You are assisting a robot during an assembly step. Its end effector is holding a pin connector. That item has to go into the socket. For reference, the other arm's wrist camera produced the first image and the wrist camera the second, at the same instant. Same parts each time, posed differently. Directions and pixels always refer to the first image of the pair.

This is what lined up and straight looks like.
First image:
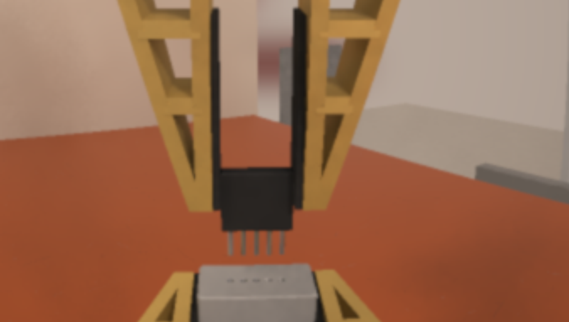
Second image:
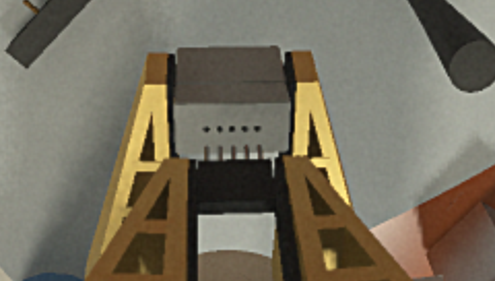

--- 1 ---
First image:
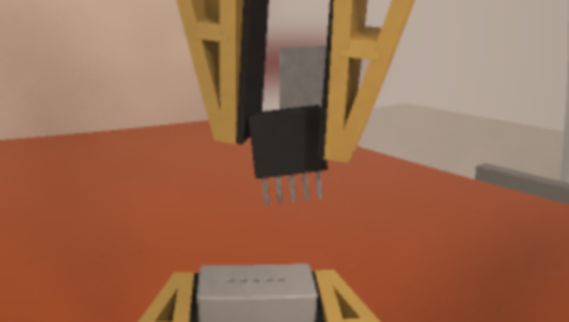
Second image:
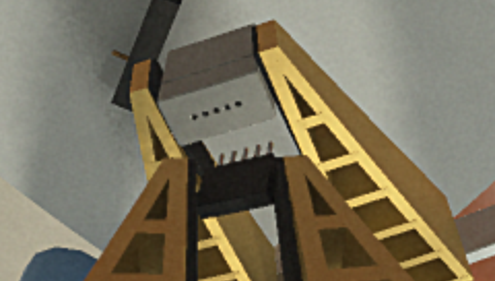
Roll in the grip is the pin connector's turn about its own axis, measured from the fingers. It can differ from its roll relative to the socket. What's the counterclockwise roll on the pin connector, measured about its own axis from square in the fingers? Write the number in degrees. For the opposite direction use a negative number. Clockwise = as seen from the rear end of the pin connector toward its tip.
21.6
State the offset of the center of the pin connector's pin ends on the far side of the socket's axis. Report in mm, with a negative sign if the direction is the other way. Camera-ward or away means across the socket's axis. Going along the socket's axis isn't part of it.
0
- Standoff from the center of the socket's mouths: 18 mm
